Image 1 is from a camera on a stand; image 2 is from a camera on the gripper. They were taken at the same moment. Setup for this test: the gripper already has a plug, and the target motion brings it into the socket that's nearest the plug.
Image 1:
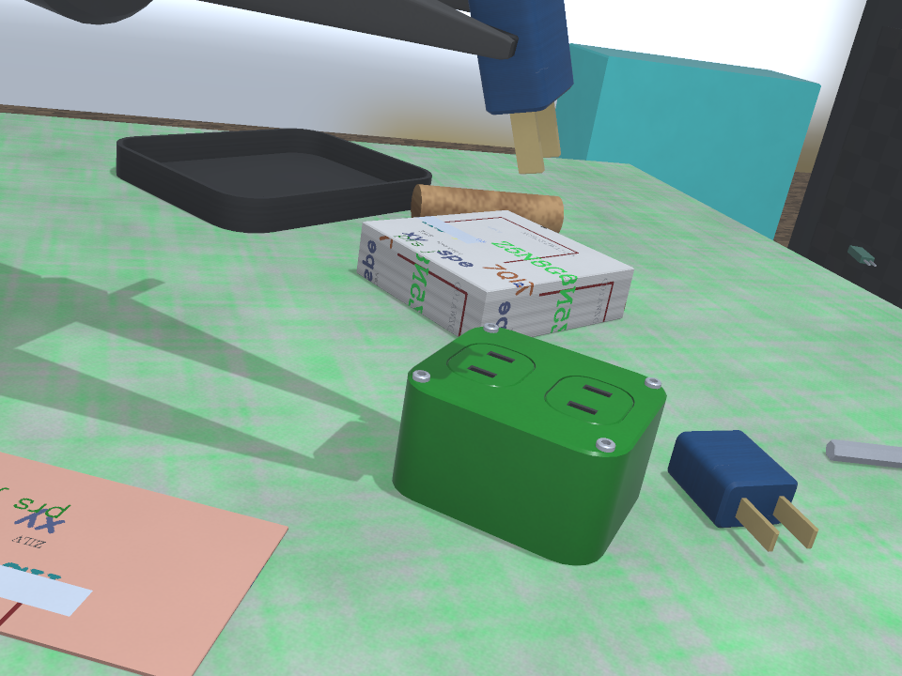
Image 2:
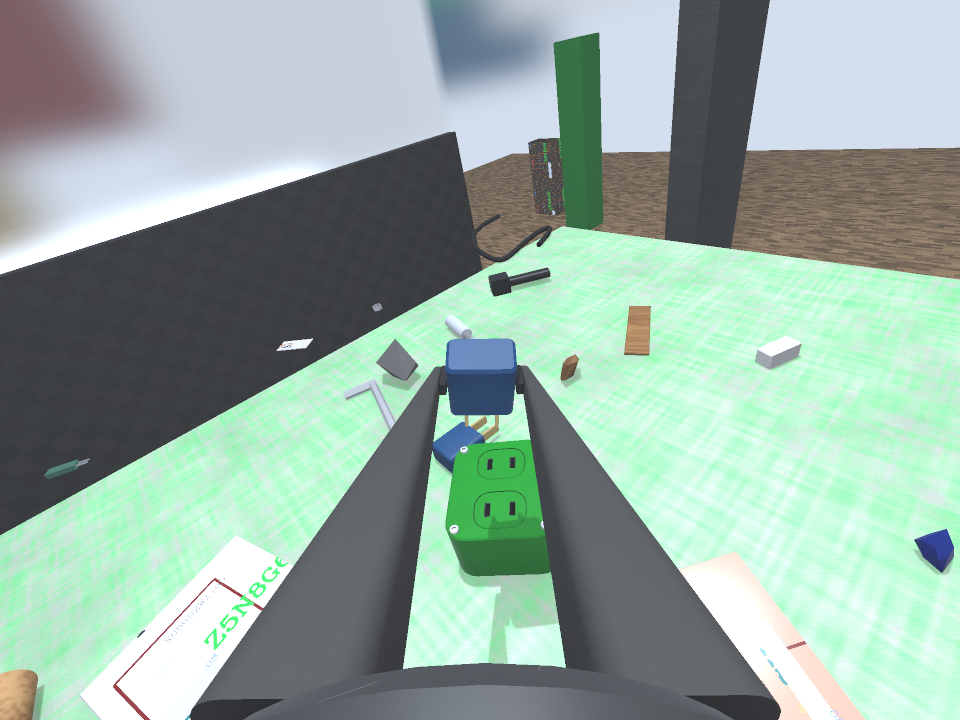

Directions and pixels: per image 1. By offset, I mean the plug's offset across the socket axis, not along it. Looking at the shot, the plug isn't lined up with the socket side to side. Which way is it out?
Right
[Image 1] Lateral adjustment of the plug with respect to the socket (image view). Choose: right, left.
Left
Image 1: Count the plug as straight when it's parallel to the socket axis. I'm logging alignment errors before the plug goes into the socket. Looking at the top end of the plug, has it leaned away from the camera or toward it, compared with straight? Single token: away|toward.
toward
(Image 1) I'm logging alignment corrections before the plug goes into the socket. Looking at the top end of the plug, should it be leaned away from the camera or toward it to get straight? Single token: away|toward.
away
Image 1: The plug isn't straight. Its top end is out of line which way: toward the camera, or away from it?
toward
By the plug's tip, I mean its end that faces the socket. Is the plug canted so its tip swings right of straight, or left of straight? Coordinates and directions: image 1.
Right
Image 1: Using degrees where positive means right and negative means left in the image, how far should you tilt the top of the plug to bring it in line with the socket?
19°
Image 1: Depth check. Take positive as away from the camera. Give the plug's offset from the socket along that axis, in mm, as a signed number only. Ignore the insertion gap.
-2.3
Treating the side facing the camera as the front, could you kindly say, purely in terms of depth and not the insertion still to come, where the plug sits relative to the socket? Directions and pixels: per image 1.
In front of it
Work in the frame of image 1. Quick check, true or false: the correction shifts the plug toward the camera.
False
